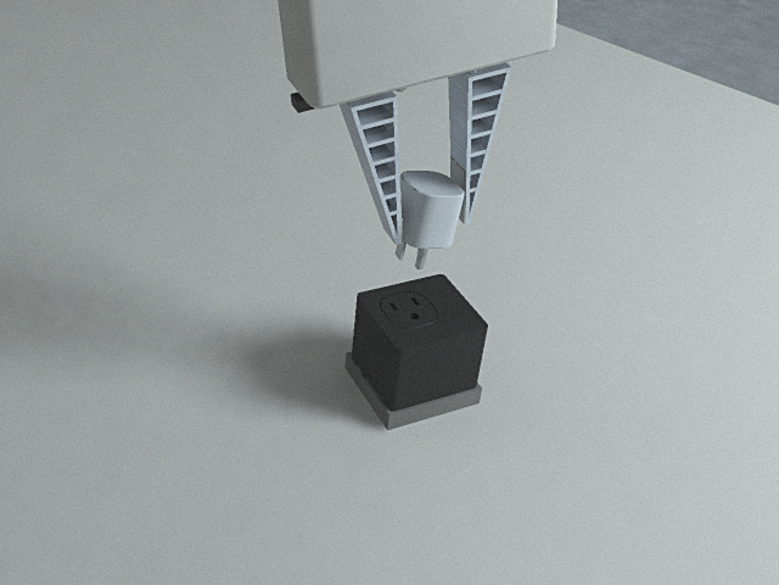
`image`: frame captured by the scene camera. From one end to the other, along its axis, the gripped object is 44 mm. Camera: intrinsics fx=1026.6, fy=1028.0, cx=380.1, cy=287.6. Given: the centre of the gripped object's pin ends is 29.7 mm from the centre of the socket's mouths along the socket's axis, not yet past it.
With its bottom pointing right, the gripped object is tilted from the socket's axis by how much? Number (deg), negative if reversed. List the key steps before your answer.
Bottom at [414, 262]
30 mm back along its center line: [426, 208]
If it were straight, that would be at [420, 212]
The difference has a component of 5.6 px right
At about 2.04 px/mm, that's 5.6 / 2.04 = 2.7 mm
Its rear end leans asin(2.7 / 30) = 5° that way, so its bottom points left
So: -5
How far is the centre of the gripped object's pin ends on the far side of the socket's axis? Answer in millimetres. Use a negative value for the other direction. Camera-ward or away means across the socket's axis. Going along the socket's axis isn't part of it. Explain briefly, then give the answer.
Bottom at [414, 262], socket at [408, 309]
Gap along the axis ≈ 29.7 mm
Pushed straight in, it lands at [407, 308]
Its miss has a component of 1.0 px away from the camera
Scale that way ≈ 1.17 px/mm
Offset = 1.0 / 1.17 = 0.9 mm
So: 0.9
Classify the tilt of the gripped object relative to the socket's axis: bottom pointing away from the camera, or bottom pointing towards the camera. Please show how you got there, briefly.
Bottom at [414, 262]
30 mm back along its center line: [426, 208]
If it were straight, that would be at [420, 212]
The difference has a component of 5.5 px away from the camera
At about 1.09 px/mm, that's 5.5 / 1.09 = 5.0 mm
Its rear end leans asin(5.0 / 30) = 10° that way, so its bottom points towards the camera
So: towards
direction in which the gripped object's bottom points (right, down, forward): [-0.19, 0.87, 0.45]
